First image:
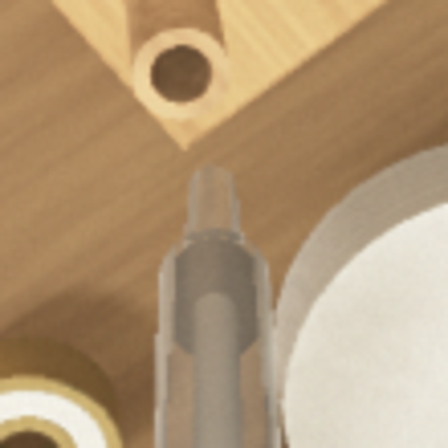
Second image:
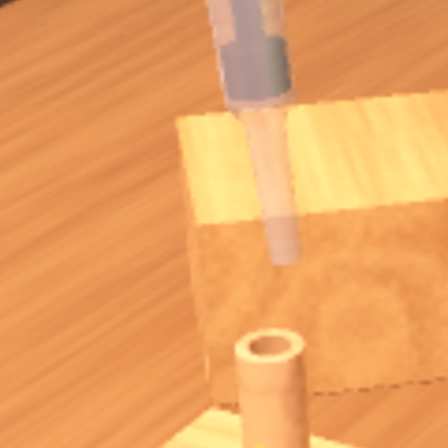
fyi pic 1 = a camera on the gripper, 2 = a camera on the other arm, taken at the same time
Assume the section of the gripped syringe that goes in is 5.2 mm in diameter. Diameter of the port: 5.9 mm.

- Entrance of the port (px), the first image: (181, 74)
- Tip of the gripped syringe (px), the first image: (212, 186)
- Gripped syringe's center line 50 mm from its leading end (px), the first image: (217, 426)
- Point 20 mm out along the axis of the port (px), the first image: (195, 164)
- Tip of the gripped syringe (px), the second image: (287, 258)
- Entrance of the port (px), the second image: (269, 345)
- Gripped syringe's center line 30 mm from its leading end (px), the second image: (250, 37)
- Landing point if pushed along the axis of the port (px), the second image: (294, 358)
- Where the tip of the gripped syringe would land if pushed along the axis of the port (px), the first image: (201, 119)

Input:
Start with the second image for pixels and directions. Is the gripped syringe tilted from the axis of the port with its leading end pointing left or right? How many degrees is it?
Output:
Right, 5.0 degrees

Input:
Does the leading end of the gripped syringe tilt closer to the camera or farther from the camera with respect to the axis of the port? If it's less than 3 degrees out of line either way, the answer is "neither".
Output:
Closer

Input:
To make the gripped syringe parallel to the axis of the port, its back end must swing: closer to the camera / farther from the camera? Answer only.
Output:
Closer

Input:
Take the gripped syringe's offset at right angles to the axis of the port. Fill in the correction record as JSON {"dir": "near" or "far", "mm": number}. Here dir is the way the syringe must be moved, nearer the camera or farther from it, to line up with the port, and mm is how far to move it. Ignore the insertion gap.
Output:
{"dir": "far", "mm": 4}

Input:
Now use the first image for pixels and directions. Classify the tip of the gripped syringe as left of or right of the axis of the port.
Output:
Right

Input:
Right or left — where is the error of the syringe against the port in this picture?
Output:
Right
